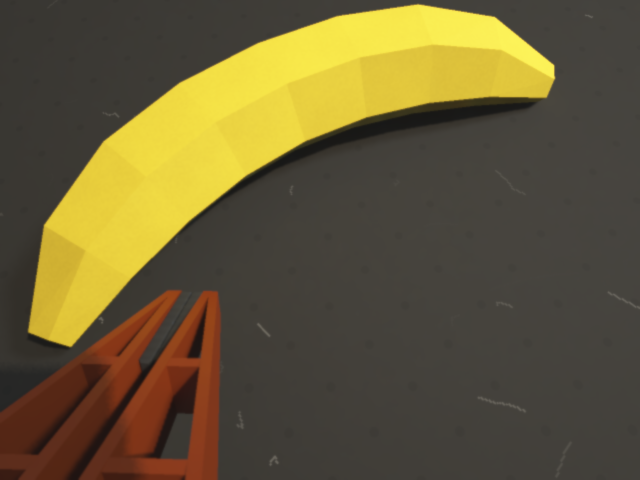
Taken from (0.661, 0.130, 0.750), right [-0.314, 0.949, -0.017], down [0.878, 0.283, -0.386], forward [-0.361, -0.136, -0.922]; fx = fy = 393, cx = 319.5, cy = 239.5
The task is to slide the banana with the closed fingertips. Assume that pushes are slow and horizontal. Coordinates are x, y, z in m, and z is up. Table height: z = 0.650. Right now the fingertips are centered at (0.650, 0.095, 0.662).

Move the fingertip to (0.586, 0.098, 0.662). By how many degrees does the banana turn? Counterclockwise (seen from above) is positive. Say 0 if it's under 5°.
-14
